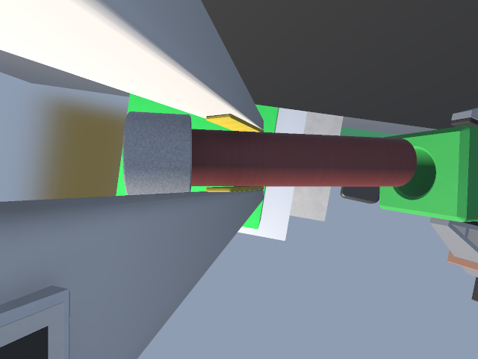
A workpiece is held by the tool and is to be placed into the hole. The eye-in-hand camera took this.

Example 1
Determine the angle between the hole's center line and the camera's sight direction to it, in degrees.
42°
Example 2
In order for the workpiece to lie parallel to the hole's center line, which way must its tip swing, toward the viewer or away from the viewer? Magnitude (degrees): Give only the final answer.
away, 4°
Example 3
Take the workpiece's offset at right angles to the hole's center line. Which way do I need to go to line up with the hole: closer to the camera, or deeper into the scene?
Deeper into the scene.
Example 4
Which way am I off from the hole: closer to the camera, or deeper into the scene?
Closer to the camera.
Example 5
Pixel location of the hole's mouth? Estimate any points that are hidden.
(411, 172)
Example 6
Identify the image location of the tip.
(397, 162)
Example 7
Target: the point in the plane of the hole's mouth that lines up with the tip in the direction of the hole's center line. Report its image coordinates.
(413, 163)
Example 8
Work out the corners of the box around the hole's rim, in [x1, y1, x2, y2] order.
[391, 148, 433, 197]
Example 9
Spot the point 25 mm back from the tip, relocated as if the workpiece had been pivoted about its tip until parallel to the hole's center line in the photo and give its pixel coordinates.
(350, 161)
